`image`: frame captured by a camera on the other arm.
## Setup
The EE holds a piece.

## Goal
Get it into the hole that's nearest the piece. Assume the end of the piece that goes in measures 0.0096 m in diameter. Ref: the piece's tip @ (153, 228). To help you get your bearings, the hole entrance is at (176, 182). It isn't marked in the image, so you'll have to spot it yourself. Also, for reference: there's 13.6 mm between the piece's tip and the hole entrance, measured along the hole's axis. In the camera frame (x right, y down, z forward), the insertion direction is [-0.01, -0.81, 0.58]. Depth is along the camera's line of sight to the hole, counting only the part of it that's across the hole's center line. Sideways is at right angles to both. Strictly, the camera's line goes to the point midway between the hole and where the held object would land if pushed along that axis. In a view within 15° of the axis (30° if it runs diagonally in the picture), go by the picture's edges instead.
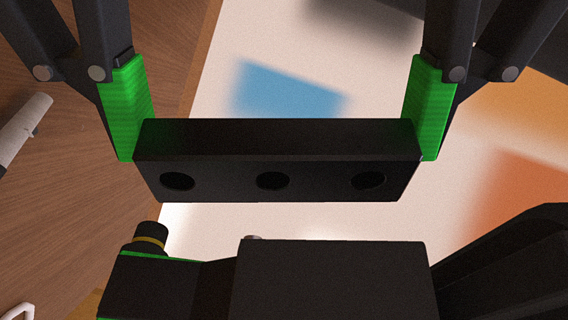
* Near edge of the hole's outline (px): (179, 173)
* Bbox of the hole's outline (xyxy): [159, 172, 194, 190]
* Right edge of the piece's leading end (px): (168, 231)
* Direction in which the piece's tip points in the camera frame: [0.04, -0.74, 0.67]
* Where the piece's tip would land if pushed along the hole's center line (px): (162, 190)
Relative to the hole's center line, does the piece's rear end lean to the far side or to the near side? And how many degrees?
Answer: 5 degrees to the near side
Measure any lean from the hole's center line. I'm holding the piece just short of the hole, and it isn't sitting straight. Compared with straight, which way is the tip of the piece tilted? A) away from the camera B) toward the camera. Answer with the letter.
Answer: A
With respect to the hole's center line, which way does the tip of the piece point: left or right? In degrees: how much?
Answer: 5 degrees right
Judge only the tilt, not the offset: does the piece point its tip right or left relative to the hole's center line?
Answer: Right
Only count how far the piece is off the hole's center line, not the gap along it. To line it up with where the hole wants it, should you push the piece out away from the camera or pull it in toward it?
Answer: Pull in
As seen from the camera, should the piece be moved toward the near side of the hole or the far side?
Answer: near
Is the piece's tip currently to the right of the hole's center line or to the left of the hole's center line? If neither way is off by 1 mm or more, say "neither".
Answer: Left
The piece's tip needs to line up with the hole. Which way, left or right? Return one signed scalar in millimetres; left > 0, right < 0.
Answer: -4.0
